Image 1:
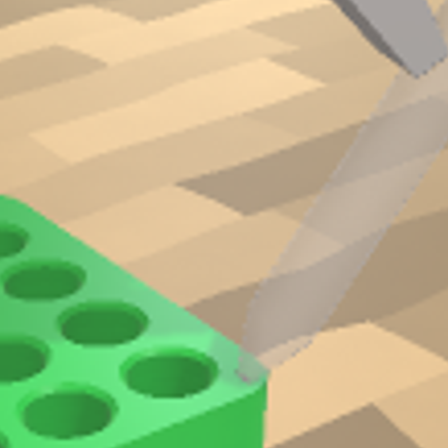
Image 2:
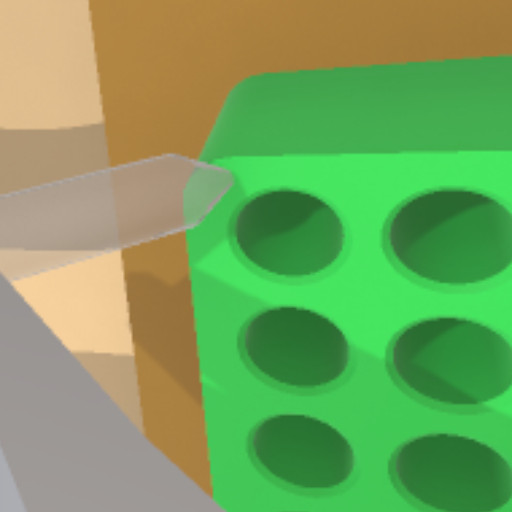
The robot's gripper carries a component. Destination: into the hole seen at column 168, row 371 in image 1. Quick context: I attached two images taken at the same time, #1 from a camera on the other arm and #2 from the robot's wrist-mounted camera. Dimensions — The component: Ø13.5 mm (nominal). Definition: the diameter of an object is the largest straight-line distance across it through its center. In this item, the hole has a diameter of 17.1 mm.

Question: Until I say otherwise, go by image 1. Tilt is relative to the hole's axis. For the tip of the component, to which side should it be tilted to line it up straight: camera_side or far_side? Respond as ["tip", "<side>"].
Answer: ["tip", "far_side"]
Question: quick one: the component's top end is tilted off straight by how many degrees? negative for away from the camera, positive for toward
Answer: -15°
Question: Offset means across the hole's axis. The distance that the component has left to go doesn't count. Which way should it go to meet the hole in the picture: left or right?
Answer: Left
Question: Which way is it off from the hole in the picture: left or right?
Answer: Right
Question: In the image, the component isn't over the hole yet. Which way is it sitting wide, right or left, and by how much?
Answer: Right, 14 mm
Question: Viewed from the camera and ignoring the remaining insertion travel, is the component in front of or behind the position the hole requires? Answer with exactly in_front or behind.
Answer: in_front
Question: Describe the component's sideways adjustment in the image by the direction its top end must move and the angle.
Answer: Left, 30°
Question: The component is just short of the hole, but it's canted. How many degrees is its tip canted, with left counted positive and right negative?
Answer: +30°
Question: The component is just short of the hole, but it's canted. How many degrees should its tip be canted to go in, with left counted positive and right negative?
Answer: -30°
